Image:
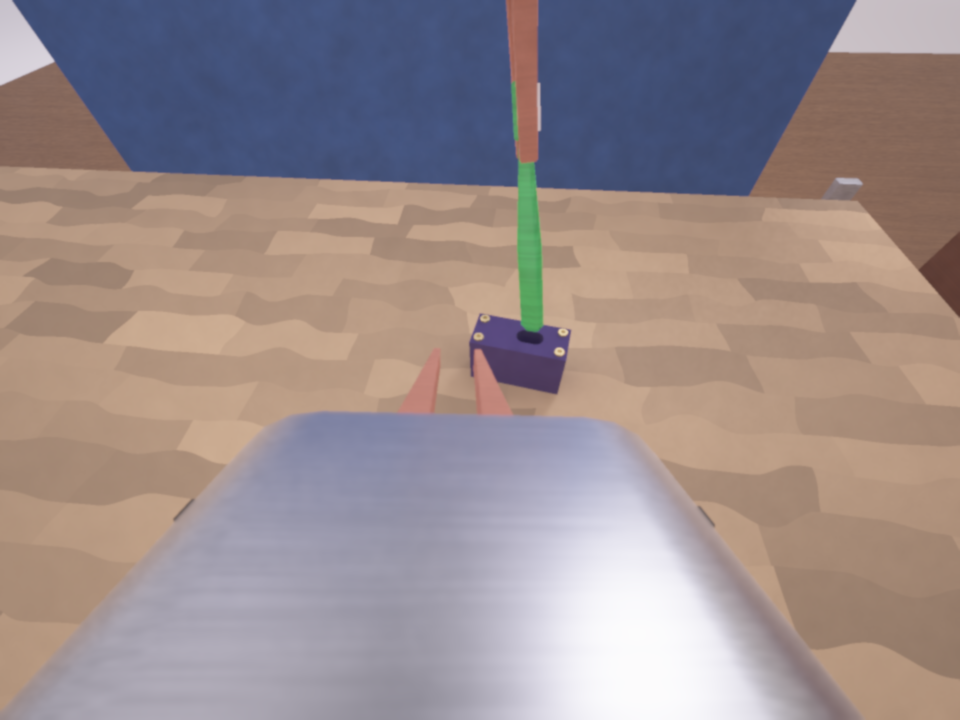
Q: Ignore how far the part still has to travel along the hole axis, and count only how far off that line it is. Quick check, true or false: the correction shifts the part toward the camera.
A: False
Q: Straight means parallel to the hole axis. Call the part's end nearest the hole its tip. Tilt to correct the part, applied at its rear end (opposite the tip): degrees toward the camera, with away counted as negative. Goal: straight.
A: 18°
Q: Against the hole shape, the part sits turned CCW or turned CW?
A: CW
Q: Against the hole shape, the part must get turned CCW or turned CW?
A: CCW
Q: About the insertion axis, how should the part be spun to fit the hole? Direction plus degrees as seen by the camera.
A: CCW 12°
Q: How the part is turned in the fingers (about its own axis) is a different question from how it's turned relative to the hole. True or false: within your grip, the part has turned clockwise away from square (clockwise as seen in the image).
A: True
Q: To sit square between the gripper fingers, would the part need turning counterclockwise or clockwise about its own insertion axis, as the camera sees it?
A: Counterclockwise
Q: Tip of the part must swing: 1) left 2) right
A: 1
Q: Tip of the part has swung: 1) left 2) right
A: 2
